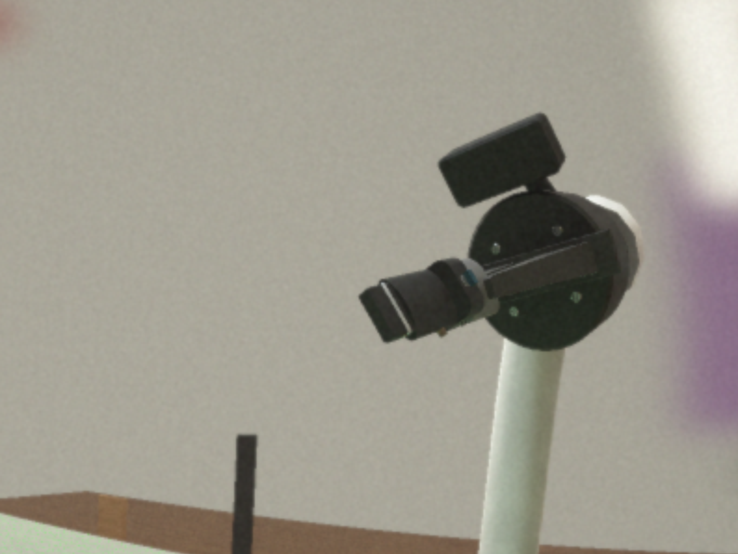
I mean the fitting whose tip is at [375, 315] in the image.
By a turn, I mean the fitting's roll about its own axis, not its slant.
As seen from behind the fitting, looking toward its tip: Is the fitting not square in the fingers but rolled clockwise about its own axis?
yes

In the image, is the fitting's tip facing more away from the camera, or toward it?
toward

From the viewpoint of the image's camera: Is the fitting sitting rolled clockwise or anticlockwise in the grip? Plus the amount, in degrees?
anticlockwise, 18 degrees
